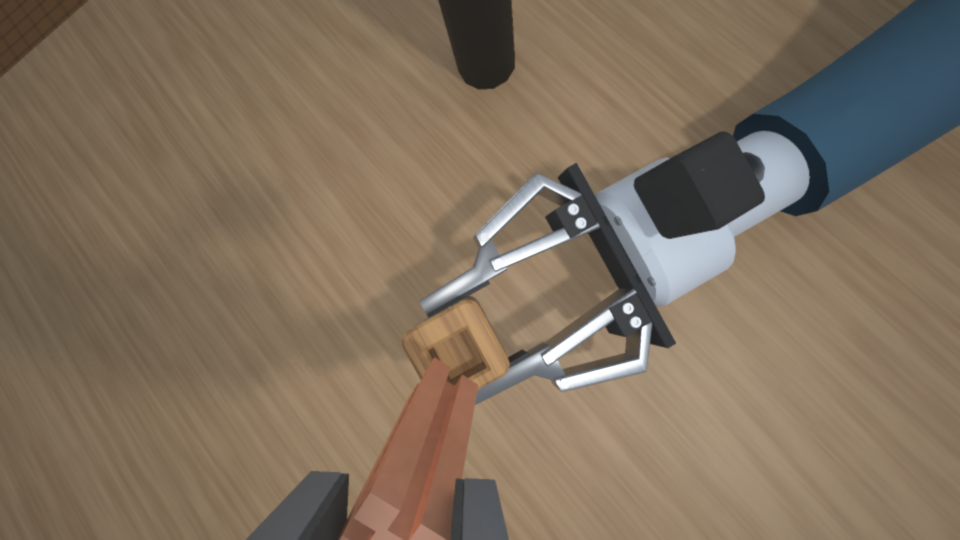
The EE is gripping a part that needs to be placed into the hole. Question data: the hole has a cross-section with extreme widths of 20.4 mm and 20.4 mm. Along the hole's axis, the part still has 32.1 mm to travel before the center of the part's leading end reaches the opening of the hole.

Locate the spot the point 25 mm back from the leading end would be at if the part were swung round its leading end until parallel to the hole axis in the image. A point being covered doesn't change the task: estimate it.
(437, 411)
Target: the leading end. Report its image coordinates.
(443, 391)
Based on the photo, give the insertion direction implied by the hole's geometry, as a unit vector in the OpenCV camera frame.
[0.01, 0.01, 1.00]
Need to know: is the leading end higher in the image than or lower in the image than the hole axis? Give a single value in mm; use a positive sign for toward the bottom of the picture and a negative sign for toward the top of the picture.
5.9
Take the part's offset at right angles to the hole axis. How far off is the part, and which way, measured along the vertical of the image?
5.9 mm toward the bottom
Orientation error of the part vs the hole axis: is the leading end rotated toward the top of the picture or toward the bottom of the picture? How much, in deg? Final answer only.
10° up
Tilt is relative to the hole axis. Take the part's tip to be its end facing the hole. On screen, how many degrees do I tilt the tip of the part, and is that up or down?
10°, down
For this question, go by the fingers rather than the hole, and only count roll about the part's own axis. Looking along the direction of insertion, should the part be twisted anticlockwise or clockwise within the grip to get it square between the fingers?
anticlockwise
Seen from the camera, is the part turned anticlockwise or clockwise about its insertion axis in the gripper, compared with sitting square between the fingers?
Clockwise
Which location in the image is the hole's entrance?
(457, 359)
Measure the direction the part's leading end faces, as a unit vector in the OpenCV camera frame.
[0.09, -0.17, 0.98]
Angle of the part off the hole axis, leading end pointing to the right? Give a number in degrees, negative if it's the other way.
5
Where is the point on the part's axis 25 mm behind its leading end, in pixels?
(431, 424)
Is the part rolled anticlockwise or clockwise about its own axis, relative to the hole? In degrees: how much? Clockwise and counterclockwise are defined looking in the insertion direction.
29° anticlockwise
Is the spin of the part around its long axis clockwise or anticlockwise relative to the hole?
anticlockwise
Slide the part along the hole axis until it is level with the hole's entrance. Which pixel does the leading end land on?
(448, 372)
